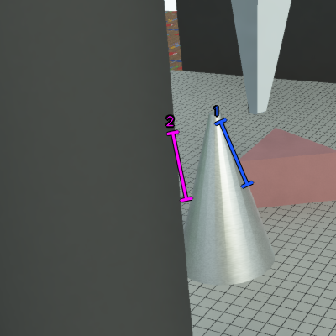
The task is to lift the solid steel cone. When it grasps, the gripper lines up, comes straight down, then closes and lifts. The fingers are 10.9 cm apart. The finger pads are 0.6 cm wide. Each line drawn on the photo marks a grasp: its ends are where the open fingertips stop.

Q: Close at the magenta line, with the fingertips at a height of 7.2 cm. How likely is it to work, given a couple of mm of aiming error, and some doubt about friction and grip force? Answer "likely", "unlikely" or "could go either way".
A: unlikely
